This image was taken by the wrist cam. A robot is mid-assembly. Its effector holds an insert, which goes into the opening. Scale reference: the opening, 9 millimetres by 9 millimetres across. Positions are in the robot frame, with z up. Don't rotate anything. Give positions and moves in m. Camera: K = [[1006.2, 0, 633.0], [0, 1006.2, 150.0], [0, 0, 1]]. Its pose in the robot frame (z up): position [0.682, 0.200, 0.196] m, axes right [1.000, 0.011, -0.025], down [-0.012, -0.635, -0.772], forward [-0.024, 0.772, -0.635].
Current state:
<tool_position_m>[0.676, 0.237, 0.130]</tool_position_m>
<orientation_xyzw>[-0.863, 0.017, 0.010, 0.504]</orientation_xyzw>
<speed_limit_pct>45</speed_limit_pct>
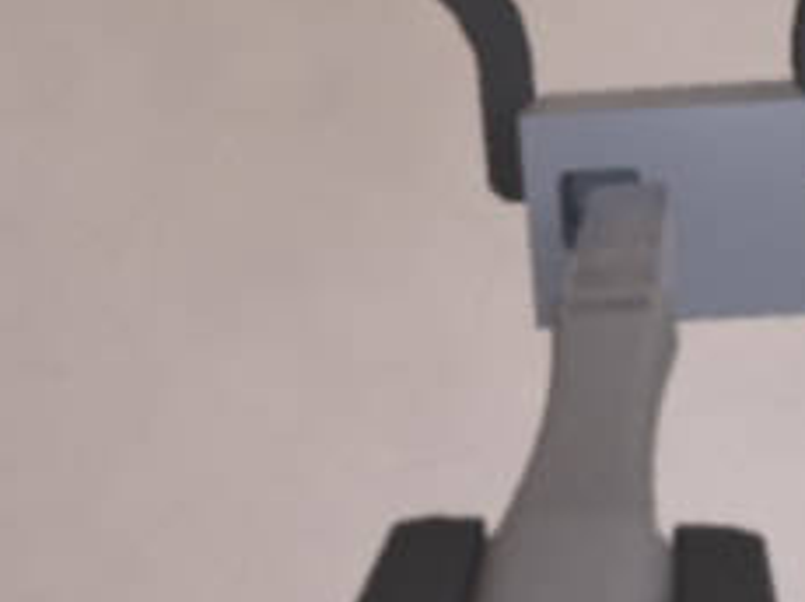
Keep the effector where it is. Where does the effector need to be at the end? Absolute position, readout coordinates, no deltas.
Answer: [0.676, 0.237, 0.130]
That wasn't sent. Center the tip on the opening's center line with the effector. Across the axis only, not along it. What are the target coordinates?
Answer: [0.673, 0.237, 0.130]
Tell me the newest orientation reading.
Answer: [-0.863, 0.017, 0.010, 0.504]
